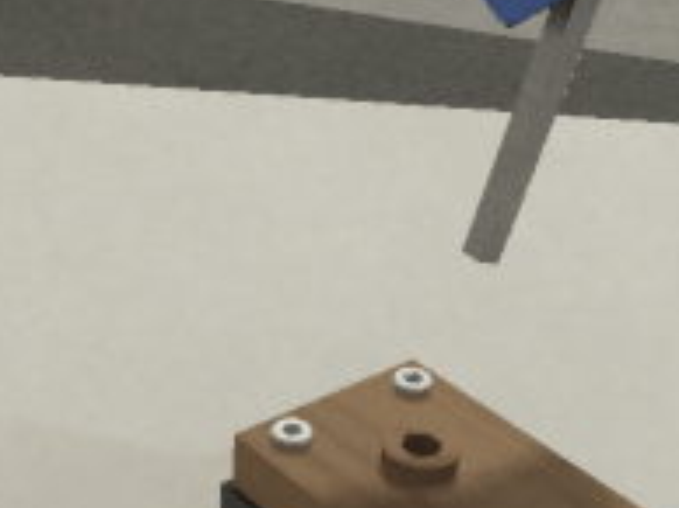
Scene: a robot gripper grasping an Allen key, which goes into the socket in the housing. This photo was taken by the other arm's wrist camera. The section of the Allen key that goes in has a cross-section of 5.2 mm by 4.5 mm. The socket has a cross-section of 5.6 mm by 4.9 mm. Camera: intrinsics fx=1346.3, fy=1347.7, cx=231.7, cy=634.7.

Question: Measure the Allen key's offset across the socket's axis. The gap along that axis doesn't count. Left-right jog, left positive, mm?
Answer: 3.3 mm
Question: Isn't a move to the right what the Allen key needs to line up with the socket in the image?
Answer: No
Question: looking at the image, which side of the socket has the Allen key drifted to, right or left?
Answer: right
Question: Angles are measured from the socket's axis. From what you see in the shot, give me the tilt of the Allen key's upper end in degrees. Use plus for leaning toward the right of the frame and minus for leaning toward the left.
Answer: 10°
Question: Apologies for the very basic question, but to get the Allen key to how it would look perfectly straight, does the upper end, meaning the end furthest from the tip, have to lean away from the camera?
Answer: No
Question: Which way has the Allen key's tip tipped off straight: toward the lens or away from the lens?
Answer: Toward the lens, by 4°.
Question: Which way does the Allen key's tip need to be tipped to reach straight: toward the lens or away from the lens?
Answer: Away from the lens, by 4°.
